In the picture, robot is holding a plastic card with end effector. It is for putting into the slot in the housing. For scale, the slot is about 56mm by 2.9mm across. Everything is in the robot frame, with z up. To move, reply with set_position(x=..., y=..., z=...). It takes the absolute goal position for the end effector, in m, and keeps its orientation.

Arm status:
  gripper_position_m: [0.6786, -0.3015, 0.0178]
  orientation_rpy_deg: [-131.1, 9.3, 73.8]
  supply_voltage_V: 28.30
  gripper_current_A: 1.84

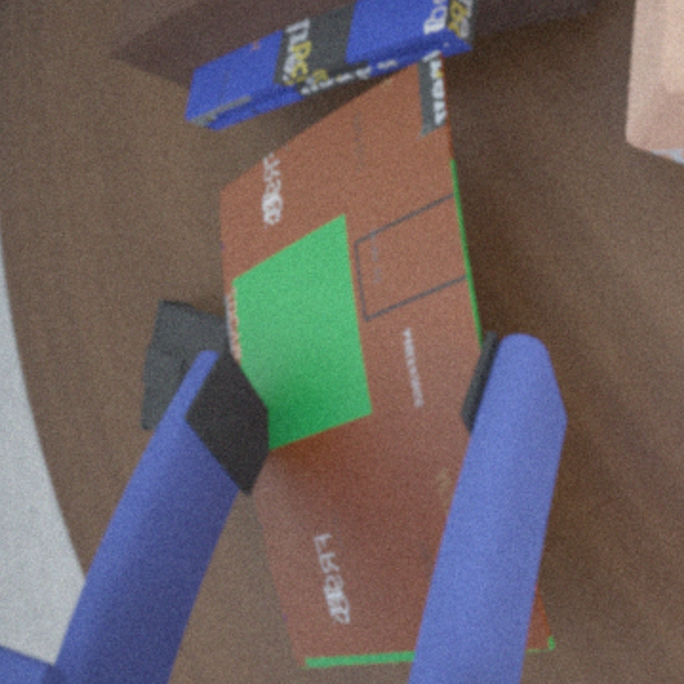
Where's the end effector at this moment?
[0.6786, -0.3015, 0.0178]
